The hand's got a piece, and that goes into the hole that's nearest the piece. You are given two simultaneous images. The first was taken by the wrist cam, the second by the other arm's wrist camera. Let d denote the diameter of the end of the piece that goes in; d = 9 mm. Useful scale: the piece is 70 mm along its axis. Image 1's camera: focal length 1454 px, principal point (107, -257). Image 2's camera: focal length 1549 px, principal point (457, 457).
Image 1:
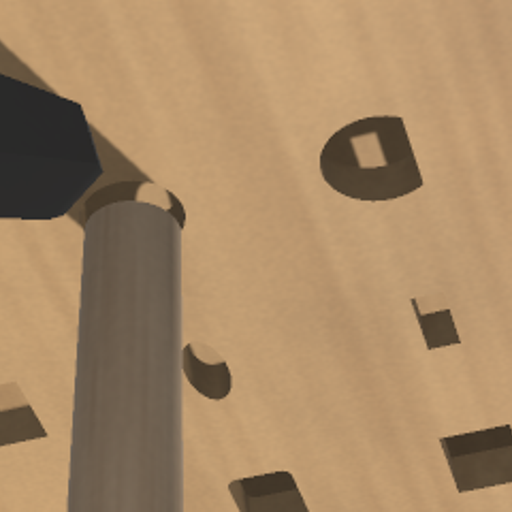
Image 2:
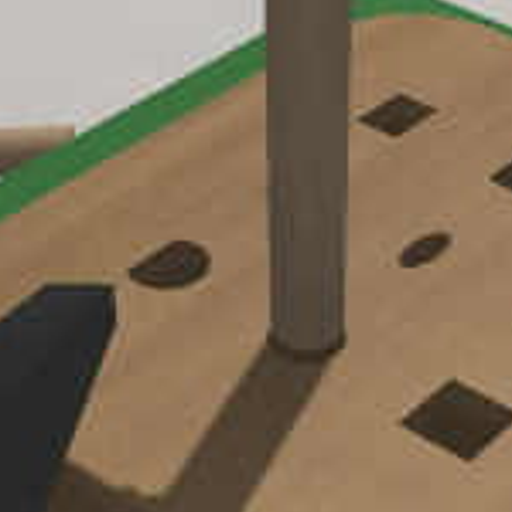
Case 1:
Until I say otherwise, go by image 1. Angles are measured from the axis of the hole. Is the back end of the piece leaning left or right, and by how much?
Left, 2°
